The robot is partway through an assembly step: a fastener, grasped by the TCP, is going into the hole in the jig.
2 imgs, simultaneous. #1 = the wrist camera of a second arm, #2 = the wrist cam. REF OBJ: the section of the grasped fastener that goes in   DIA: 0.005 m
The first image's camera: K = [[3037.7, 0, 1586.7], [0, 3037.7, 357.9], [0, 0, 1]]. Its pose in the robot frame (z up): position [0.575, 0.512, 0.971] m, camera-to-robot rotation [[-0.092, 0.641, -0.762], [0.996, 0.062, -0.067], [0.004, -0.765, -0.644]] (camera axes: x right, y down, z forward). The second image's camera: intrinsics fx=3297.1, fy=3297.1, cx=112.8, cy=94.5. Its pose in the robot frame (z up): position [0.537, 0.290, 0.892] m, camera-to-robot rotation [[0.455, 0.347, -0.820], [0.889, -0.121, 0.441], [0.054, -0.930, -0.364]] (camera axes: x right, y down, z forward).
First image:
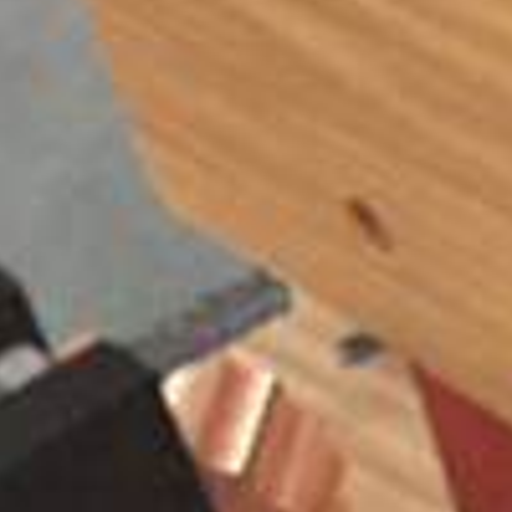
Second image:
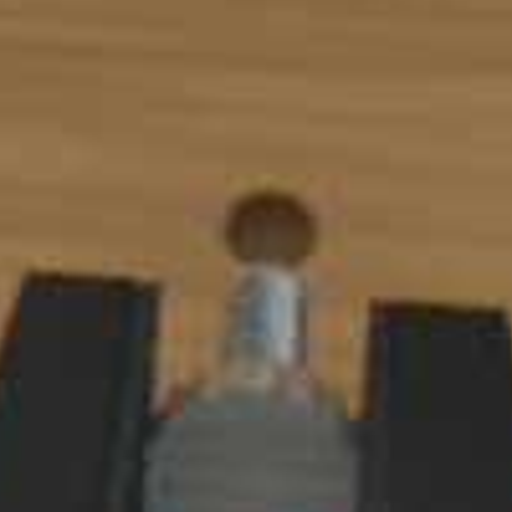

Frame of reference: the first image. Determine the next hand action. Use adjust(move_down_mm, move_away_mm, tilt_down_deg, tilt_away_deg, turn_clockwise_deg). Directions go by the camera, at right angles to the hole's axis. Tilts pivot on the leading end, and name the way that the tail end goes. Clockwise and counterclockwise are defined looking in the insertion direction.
adjust(0.1, 0.2, 0, 0, 0)
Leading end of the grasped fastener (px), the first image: [275, 285]
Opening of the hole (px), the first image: [369, 231]
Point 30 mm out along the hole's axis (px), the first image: [56, 412]
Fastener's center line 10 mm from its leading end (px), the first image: [171, 345]
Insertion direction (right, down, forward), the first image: [0.60, -0.51, 0.62]
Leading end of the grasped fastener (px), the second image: [267, 300]
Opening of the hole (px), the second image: [270, 239]
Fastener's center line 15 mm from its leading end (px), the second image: [257, 414]
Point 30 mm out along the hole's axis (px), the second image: [252, 462]
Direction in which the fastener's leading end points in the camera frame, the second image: [0.08, -0.36, 0.93]
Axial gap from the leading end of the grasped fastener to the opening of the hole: 9.5 mm
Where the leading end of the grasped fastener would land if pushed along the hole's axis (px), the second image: [272, 236]
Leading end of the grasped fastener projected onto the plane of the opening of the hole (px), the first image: [369, 230]
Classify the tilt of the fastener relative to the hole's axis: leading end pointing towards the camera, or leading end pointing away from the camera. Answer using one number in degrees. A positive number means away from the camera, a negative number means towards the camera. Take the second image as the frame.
0
